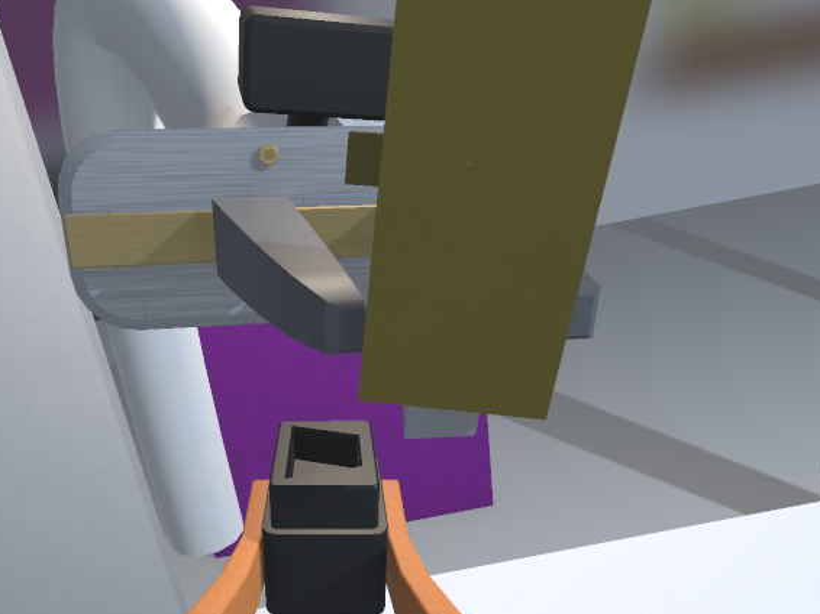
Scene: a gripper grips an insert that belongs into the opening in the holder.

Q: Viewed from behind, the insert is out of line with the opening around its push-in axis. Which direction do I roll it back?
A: Counterclockwise
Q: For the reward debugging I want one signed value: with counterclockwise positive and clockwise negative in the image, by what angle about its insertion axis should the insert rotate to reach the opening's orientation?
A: 5°
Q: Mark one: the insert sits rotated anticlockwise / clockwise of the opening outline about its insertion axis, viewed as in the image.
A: clockwise
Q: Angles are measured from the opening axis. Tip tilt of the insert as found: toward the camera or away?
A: As found, the tip is tilted 2° away from the camera.
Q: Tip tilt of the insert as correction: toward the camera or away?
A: As correction, the tip should be tilted 2° toward the camera.
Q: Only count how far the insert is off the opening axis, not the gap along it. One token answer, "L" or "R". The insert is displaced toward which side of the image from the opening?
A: R
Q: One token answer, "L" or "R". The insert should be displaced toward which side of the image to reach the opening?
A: L
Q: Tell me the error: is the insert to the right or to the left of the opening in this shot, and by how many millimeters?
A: To the right, 17.3 millimeters
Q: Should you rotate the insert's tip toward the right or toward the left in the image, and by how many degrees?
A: Toward the right, 5°
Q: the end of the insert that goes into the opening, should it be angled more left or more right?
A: right
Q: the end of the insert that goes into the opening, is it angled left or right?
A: left
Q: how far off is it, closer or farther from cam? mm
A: closer, 12.1 mm
